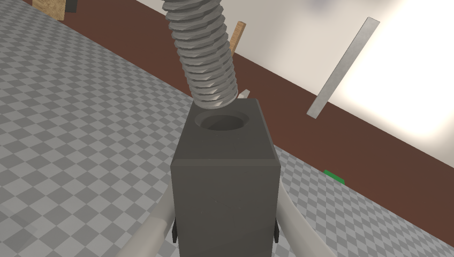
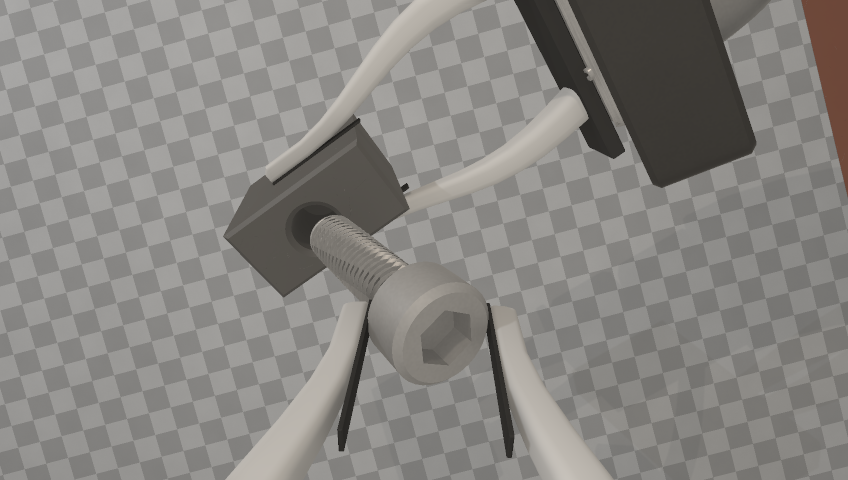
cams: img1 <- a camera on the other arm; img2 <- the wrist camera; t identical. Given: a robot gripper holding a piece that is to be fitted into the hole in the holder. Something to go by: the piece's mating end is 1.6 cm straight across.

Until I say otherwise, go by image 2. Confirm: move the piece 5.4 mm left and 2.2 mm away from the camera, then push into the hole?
Not yet. Tilt the piece's tail end 20.8° left and 4.1° away from the camera, pivoting on its leading end. Then make that move, and push it straight in.
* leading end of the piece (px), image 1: (216, 95)
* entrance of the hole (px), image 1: (222, 118)
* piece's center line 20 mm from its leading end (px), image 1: (201, 40)
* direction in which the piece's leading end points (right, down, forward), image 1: [0.18, 0.71, 0.68]
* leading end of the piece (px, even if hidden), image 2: (332, 237)
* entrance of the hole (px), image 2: (316, 229)
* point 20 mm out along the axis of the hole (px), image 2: (314, 254)
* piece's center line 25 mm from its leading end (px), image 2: (364, 265)
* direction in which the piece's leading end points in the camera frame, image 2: [-0.51, -0.32, 0.80]
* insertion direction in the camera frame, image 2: [-0.16, -0.39, 0.91]
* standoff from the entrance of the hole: 11.0 mm
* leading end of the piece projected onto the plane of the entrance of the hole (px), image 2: (332, 224)
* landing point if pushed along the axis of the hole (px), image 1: (216, 124)
